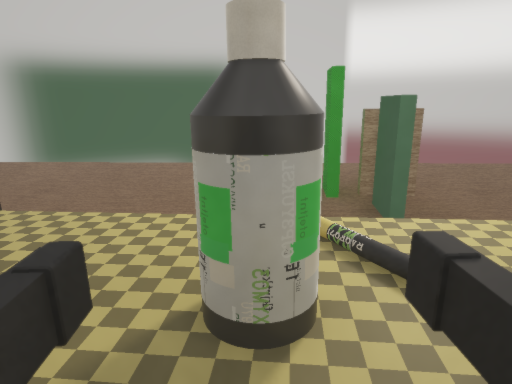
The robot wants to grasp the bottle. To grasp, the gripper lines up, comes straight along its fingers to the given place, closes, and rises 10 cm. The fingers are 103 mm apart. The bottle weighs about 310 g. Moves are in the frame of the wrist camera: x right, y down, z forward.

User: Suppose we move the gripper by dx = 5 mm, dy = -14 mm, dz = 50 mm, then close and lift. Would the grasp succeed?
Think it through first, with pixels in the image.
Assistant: Open fingertips: (153, 219) and (369, 213)
Their height above the table: 66 mm
Way in: clear.
The fingers overlap it by 11 mm from their tips.
They meet a corner or a slope.
That's too steep for friction to hold.
Answer: No.

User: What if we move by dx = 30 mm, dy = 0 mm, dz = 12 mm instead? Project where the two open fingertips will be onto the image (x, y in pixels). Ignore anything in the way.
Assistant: (189, 267) and (474, 258)

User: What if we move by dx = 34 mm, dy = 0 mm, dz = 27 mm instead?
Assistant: (208, 258) and (460, 250)

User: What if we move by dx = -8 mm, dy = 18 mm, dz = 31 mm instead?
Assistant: (107, 299) and (354, 291)
